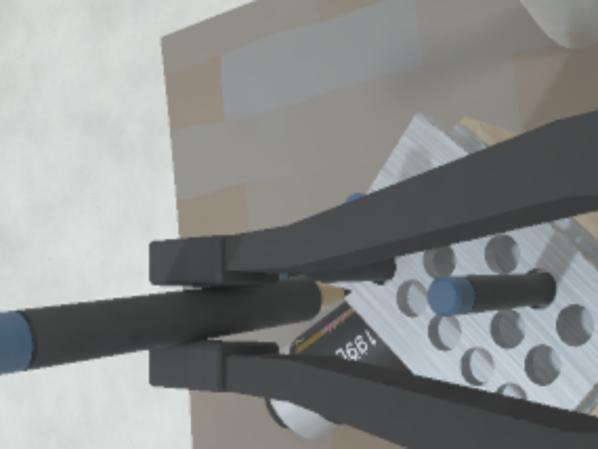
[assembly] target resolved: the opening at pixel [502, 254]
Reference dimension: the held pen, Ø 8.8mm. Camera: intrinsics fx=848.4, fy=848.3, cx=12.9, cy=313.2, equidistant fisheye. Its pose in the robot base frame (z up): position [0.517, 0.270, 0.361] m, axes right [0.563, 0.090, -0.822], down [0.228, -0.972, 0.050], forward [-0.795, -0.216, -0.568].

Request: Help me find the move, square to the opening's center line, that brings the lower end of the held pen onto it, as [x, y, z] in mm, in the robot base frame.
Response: [-0.4, 8.2, 0.0]

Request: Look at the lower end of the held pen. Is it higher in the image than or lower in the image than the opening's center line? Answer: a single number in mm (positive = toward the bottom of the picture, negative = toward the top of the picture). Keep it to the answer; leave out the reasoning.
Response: +8

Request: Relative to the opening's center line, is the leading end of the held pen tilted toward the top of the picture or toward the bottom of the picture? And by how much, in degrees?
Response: 3° up

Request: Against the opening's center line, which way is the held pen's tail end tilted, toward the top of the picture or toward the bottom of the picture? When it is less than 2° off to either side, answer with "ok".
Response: down

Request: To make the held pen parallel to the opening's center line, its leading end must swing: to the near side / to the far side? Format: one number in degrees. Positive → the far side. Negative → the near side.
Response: +1

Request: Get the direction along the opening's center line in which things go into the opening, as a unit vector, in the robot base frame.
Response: [0.00, 0.00, -1.00]

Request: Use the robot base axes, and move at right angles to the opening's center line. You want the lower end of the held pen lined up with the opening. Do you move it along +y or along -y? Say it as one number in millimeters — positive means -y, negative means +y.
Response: -8

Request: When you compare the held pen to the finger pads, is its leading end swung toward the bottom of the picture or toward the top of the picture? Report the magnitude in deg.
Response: 6° up

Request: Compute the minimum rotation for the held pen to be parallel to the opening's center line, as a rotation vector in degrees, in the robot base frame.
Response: [-3, 0, 0]

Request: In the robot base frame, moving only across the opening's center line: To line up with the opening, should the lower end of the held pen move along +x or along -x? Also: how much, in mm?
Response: 0 mm

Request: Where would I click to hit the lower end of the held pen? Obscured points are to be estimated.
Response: (349, 291)

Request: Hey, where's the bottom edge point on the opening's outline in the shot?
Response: (502, 274)

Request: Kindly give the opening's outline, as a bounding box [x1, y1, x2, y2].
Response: [484, 233, 520, 274]

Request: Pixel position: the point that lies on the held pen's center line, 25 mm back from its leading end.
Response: (277, 302)

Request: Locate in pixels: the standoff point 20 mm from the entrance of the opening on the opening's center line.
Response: (474, 253)

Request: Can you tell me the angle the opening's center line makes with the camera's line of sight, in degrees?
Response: 22

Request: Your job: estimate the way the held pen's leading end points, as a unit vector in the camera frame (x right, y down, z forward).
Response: [0.83, -0.10, 0.55]

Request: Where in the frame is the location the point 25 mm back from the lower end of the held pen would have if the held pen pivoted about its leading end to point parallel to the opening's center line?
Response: (278, 295)

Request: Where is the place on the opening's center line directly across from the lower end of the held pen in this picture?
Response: (354, 252)

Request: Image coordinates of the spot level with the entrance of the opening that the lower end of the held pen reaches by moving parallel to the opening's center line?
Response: (498, 283)

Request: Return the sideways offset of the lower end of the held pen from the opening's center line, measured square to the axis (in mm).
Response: 8
